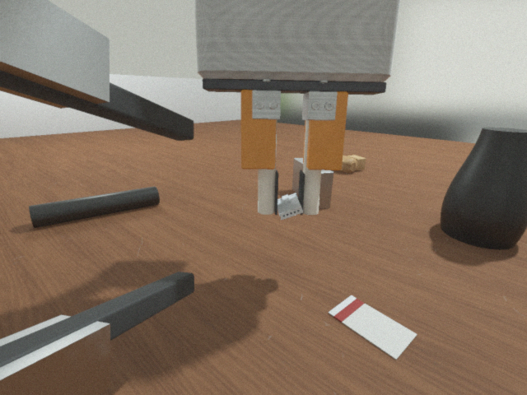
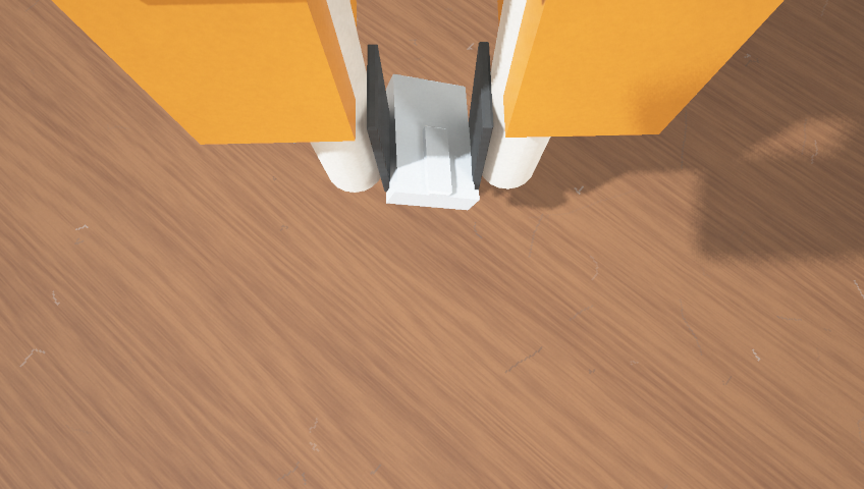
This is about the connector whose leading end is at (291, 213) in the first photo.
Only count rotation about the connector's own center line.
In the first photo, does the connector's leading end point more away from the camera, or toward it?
Toward
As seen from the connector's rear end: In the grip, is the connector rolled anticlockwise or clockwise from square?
Clockwise
